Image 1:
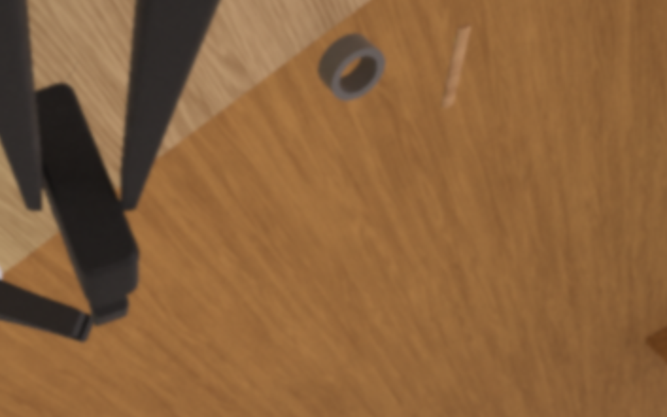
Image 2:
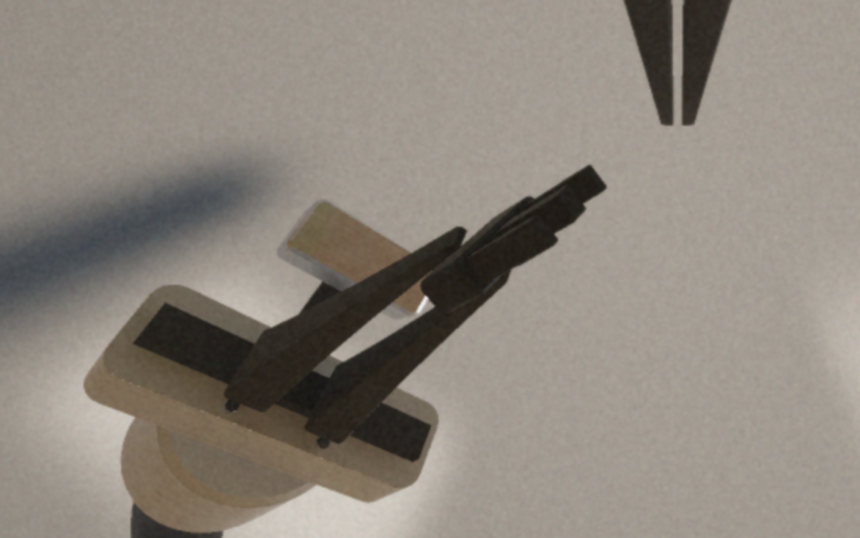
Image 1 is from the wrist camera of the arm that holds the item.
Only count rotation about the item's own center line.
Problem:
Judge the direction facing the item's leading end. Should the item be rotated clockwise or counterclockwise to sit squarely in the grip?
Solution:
counterclockwise

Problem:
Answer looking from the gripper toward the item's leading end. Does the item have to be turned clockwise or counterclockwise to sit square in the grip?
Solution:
clockwise

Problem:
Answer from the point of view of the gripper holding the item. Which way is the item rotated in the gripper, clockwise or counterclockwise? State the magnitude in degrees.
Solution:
20 degrees counterclockwise

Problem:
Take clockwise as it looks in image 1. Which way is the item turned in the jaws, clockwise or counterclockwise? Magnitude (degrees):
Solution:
20 degrees counterclockwise
